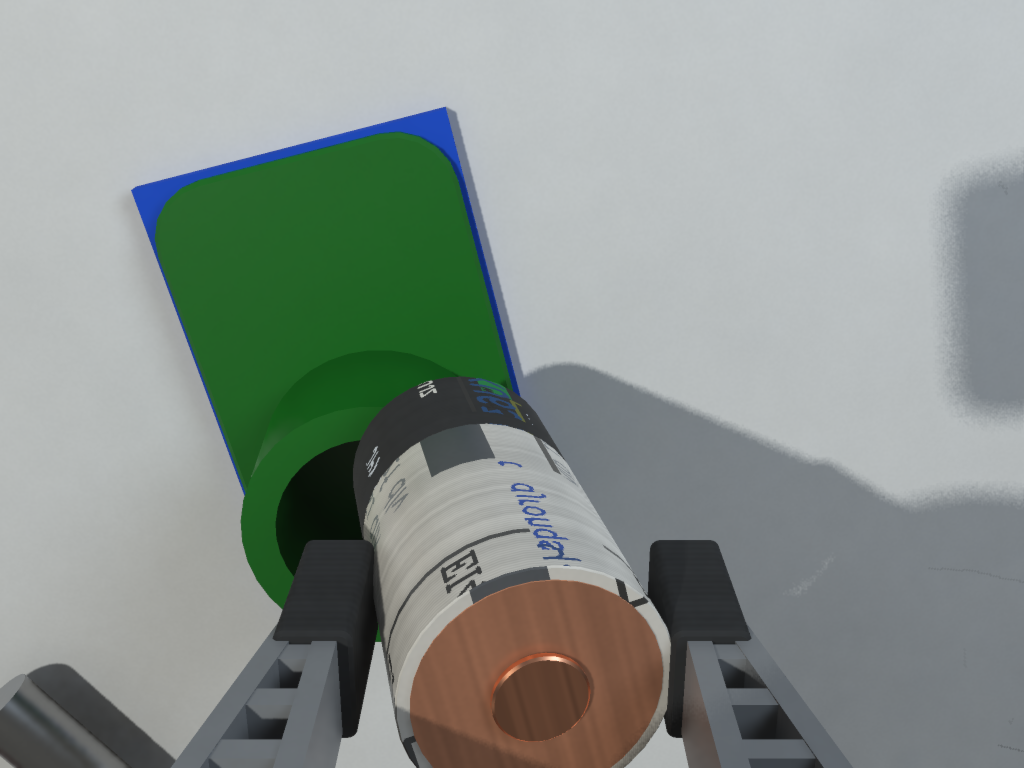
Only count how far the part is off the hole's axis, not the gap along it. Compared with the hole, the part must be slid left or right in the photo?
Left
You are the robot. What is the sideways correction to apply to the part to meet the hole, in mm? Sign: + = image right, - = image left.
-12.9 mm
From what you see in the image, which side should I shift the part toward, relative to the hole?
The left
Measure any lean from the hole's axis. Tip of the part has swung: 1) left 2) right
1
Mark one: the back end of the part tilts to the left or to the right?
right
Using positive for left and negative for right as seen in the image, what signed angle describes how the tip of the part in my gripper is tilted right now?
8°
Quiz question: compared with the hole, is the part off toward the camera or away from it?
Toward it
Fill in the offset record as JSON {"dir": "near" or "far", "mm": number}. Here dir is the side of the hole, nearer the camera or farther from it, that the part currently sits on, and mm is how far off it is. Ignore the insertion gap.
{"dir": "near", "mm": 14.0}
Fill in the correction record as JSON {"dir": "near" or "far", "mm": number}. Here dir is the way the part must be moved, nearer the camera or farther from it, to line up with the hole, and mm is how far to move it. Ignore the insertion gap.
{"dir": "far", "mm": 14.0}
